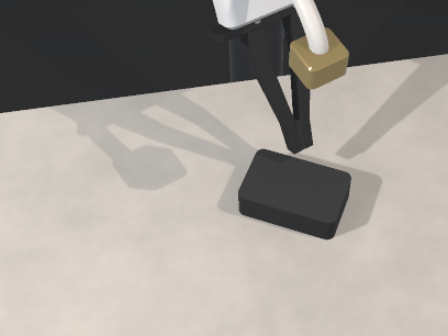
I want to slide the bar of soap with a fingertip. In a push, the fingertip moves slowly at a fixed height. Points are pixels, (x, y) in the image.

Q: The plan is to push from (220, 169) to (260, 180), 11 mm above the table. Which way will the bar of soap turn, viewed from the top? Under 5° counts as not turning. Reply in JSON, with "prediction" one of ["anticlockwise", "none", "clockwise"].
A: {"prediction": "none"}
